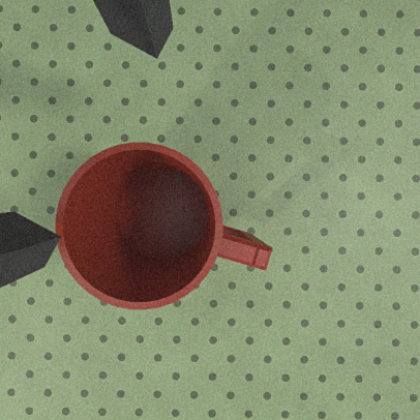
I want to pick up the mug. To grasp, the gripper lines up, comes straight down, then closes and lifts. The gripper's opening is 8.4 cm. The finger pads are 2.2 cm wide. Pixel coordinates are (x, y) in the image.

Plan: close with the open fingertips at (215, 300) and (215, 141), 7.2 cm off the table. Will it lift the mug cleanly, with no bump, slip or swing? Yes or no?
Yes
